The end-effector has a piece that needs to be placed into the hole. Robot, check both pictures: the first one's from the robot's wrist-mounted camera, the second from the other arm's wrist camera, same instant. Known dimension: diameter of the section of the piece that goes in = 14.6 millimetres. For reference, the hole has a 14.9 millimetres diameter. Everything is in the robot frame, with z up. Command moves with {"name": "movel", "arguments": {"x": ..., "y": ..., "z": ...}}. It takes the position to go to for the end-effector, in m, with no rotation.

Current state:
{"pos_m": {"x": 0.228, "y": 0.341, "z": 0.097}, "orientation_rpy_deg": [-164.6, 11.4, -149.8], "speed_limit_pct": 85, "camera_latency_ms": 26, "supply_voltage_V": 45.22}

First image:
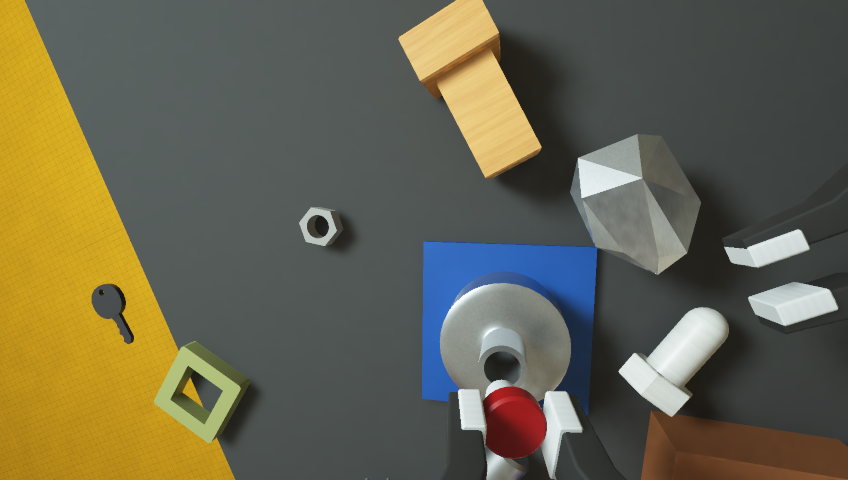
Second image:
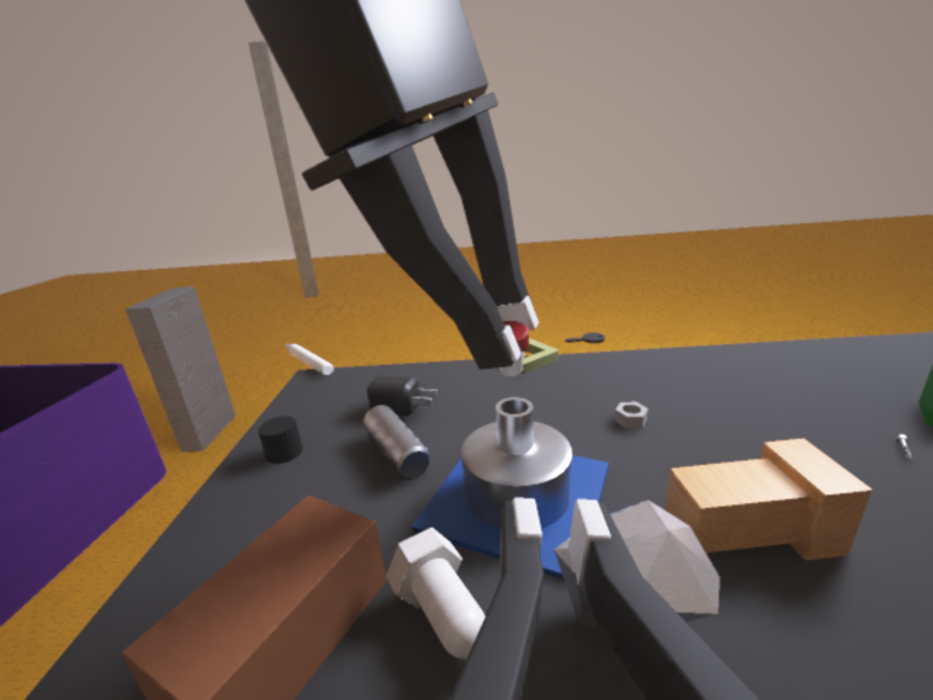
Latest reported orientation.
[-164.6, 11.4, -149.8]

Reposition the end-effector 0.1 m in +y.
{"name": "movel", "arguments": {"x": 0.228, "y": 0.441, "z": 0.097}}
